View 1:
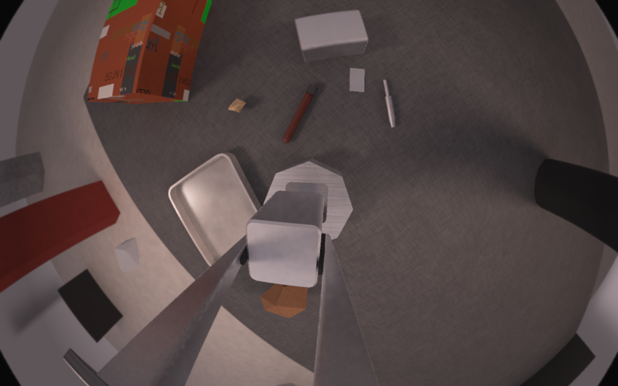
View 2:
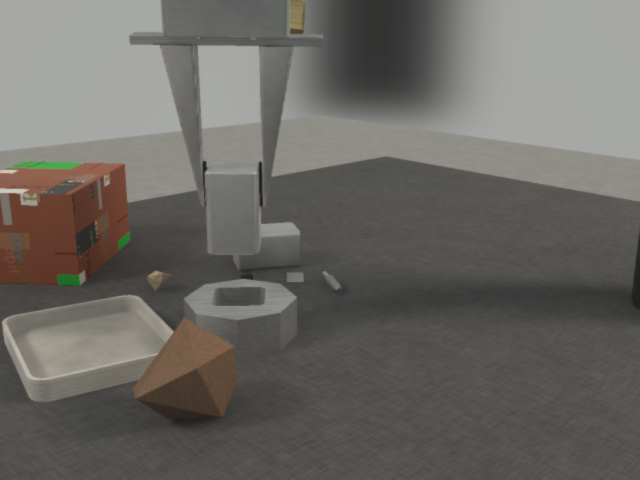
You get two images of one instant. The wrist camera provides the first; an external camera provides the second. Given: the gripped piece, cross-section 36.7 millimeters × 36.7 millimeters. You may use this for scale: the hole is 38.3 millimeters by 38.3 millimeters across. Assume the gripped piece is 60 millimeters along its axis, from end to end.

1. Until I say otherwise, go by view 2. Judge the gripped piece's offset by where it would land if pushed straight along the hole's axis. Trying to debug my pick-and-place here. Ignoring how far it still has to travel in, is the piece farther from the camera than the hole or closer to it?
Farther
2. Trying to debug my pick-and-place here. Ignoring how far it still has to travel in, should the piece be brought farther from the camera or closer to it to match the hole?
Closer
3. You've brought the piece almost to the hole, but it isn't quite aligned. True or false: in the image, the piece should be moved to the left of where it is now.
False
